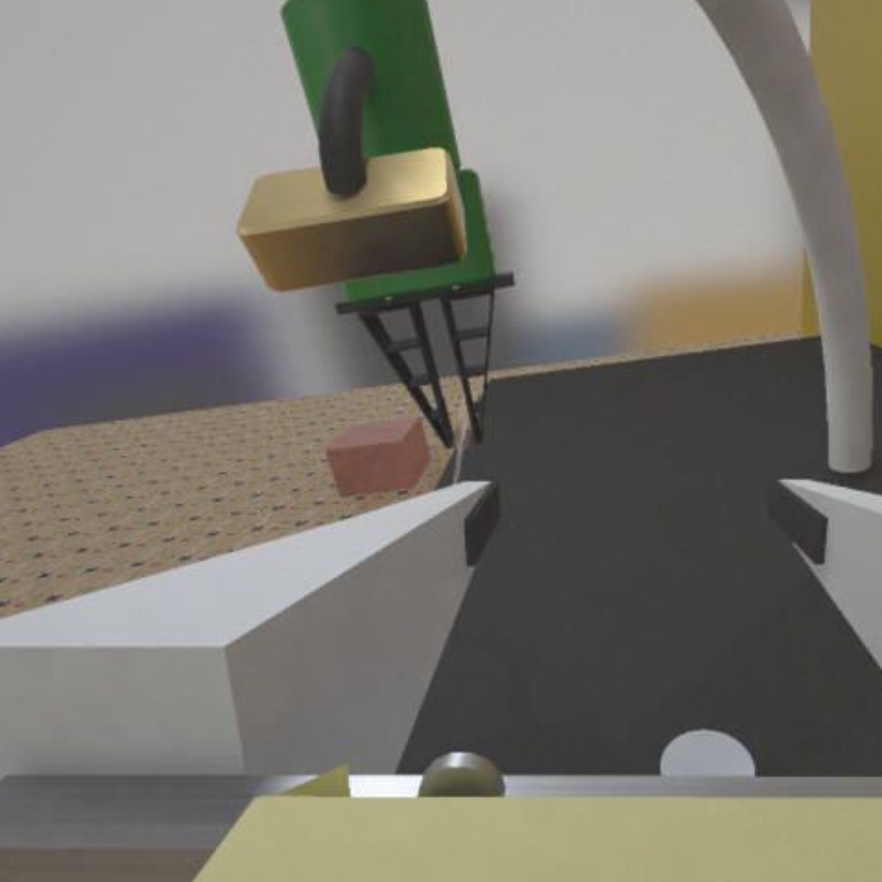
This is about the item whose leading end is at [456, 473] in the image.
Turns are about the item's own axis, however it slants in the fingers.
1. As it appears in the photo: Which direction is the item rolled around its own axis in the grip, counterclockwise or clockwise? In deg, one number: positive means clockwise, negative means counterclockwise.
20
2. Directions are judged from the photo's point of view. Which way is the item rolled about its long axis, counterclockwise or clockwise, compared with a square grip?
Clockwise
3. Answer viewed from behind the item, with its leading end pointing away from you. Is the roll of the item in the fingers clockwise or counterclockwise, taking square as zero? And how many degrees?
Counterclockwise, 20°
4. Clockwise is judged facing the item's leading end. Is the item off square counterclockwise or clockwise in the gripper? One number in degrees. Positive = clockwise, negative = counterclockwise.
20
